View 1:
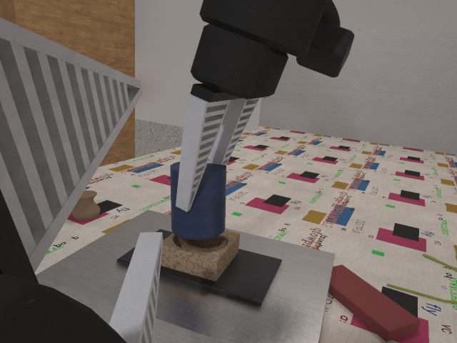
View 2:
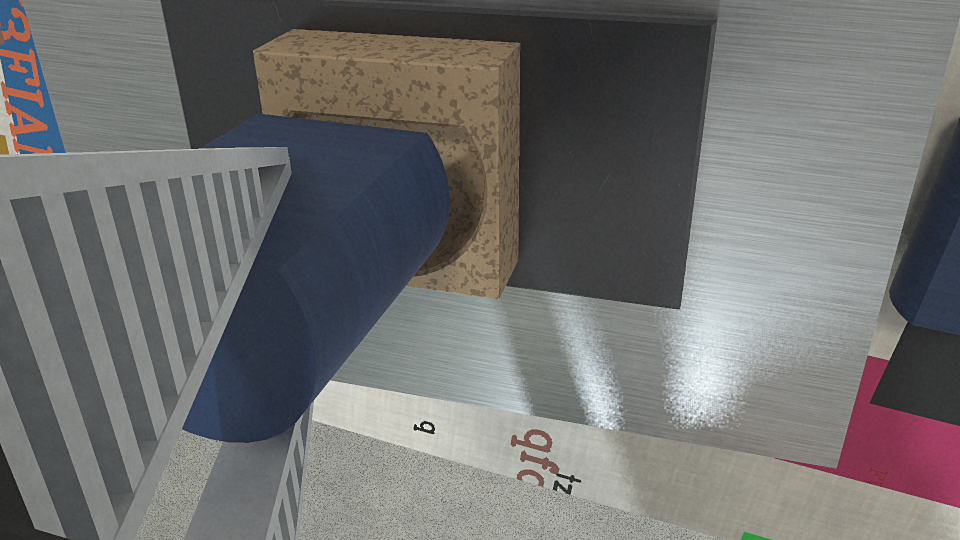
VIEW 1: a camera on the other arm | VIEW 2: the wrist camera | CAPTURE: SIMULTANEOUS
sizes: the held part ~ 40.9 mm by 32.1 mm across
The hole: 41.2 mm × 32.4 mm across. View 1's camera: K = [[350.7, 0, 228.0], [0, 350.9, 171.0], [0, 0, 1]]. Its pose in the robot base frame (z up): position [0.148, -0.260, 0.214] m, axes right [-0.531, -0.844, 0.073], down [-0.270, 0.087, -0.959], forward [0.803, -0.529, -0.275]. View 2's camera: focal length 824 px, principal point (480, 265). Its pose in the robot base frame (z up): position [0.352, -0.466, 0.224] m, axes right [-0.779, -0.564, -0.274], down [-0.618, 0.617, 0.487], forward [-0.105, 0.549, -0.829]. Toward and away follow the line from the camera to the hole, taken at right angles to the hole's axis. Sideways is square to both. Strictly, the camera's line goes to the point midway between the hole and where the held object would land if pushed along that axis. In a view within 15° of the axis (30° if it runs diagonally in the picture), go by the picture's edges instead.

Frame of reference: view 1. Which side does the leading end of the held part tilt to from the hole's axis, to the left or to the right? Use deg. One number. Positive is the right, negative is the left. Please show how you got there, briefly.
Leading end at (198, 227)
30 mm back along its center line: (198, 190)
If it were straight, that would be at (200, 190)
The difference has a component of 2.0 px to the left
At about 1.35 px/mm, that's 2.0 / 1.35 = 1.5 mm
Its back end leans asin(1.5 / 30) = 3° that way, so its leading end points to the right
Answer: 3
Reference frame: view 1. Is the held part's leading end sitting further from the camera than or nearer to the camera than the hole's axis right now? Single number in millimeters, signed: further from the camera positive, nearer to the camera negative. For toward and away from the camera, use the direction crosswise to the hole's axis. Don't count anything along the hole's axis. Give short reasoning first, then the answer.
View 1: leading end at (198, 227), hole at (201, 238)
View 2: leading end at (346, 183), hole at (379, 180)
Let g be the gap along the axis, d the offset away from view 1's camera, and s the offset to the right in view 1
s ≈ -2.4 mm
In view 1 it looks 8.0 mm out along the axis: 0.89 g + 0.45 d = 8.0
In view 2 it looks -4.2 mm across the axis (right is positive): -0.92 d + 0.4 s = -4.2
Solving: g = 7.2 mm, d = 3.5 mm
Answer: 3.5
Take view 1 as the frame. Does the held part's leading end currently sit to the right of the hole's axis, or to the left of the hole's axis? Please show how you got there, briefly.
Leading end at (198, 227), hole at (201, 238)
Gap along the axis ≈ 7.2 mm
Pushed straight in, it lands at (198, 236)
Its miss has a component of 3.1 px to the left
Scale that way ≈ 1.31 px/mm
Offset = 3.1 / 1.31 = 2.4 mm
Answer: Left
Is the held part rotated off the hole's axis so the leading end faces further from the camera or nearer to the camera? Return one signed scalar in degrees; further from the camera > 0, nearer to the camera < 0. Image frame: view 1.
-1
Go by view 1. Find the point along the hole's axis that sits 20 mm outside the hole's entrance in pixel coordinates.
(202, 214)
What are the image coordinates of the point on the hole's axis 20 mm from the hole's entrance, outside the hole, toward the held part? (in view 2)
(336, 227)
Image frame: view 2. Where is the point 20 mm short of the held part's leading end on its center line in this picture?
(290, 231)
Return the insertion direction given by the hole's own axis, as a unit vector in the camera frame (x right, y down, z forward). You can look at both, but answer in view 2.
[0.27, -0.49, 0.83]
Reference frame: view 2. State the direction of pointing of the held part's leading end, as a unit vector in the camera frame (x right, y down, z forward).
[0.33, -0.48, 0.81]
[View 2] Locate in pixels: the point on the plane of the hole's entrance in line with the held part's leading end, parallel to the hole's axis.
(361, 167)
